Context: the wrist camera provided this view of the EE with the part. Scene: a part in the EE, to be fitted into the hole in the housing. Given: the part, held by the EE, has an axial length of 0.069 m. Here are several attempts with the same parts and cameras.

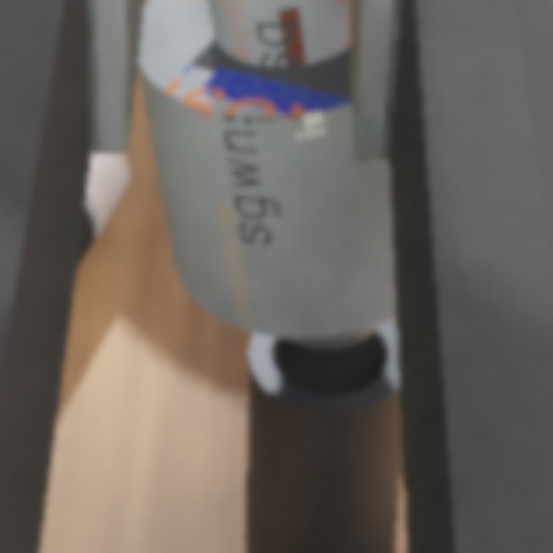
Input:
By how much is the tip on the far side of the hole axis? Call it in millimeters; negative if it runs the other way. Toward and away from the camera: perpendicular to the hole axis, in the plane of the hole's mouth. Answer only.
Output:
2
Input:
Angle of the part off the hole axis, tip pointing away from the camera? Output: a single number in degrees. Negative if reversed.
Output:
0
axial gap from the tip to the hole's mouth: 3 mm

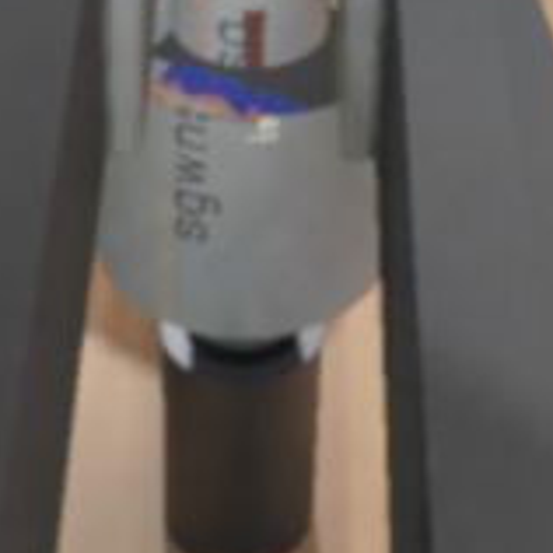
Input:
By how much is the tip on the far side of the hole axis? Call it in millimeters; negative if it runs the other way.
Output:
0
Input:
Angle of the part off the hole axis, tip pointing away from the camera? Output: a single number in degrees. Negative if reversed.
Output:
0
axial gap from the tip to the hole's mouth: 2 mm

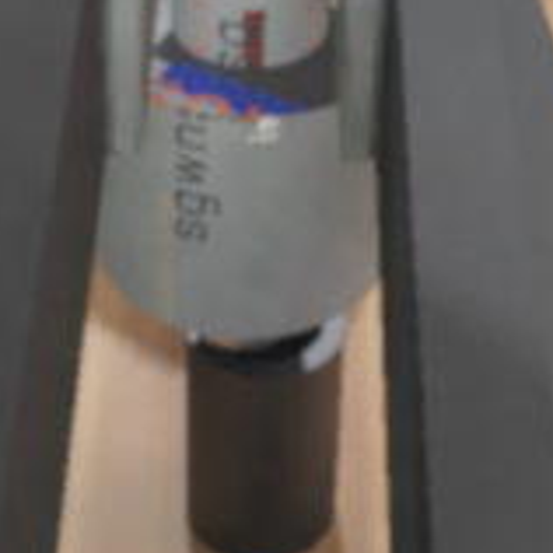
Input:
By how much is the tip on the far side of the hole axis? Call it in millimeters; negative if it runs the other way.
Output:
-1
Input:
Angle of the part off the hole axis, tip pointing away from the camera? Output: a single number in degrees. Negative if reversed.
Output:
0
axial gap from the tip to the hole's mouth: 2 mm

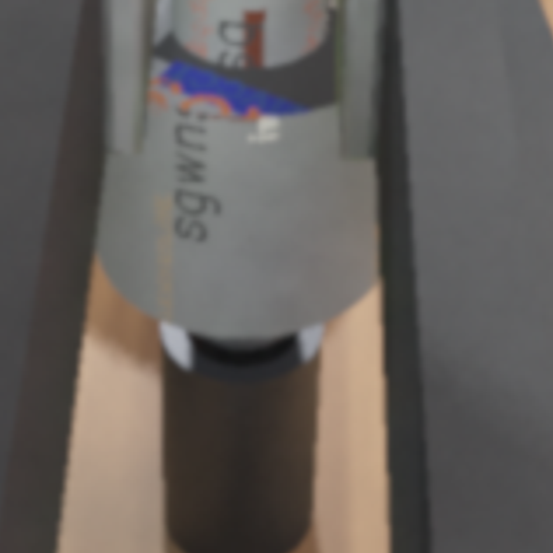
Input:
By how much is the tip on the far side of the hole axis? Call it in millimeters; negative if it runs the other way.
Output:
0
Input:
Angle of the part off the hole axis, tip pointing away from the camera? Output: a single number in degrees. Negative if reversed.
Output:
0
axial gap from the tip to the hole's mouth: 1 mm

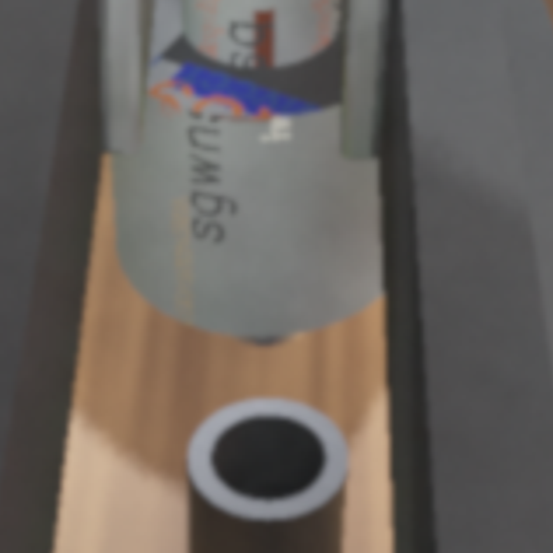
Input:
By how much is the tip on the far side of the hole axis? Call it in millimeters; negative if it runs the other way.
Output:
5
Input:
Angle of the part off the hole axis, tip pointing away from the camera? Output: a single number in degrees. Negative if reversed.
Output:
0
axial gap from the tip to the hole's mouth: 11 mm

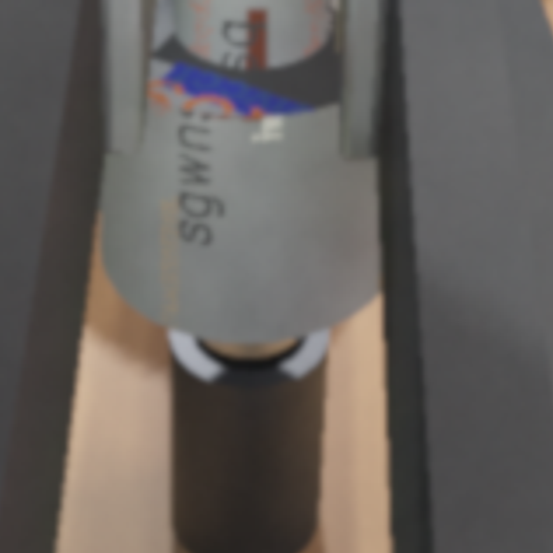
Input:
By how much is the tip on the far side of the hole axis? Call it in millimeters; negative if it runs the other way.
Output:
-2
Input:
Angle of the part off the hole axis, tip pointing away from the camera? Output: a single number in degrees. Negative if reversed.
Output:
-1
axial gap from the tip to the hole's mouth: 3 mm

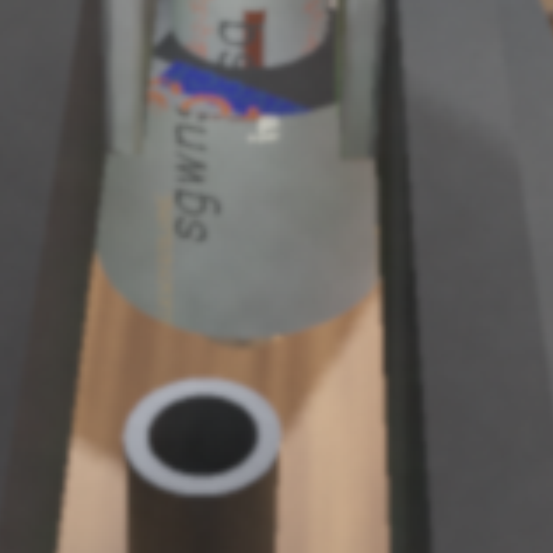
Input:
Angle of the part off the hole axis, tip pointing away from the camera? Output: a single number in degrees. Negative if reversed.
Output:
0
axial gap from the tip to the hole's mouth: 14 mm
